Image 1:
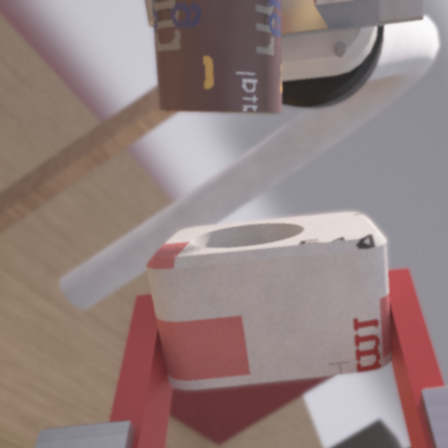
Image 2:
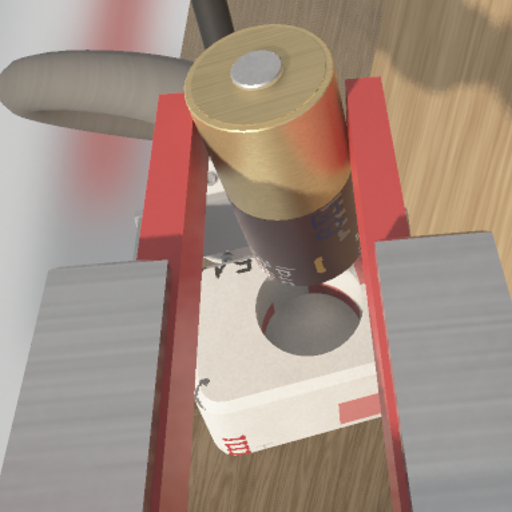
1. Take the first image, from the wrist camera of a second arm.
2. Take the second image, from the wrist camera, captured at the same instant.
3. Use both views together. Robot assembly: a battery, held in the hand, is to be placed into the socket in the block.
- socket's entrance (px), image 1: [248, 234]
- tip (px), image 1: [221, 112]
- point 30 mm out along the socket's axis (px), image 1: [230, 99]
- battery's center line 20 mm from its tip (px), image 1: [217, 9]
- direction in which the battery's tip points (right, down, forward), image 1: [-0.02, 0.95, 0.32]
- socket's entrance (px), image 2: [309, 303]
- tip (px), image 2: [308, 233]
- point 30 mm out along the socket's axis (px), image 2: [300, 236]
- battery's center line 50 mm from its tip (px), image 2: [257, 72]
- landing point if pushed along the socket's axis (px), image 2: [315, 295]
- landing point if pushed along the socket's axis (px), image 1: [238, 236]
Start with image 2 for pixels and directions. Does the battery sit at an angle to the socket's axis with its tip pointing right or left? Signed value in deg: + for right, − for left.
+6
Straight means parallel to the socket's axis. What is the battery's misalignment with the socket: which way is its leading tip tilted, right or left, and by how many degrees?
Right, 6 degrees
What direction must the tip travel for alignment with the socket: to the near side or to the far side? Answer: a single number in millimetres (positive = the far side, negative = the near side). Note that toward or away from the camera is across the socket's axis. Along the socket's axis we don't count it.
-2.0
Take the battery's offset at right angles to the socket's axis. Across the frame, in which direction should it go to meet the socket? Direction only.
left
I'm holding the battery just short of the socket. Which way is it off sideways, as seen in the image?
Right.
